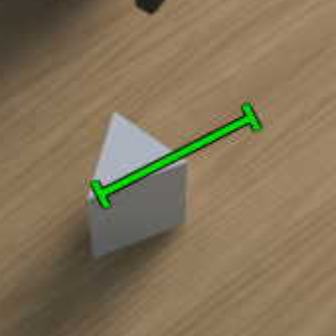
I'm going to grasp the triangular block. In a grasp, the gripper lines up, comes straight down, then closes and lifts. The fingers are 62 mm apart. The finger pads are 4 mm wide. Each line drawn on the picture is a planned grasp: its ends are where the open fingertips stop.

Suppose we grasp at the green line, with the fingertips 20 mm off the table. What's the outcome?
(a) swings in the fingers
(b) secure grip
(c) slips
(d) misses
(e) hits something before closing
e
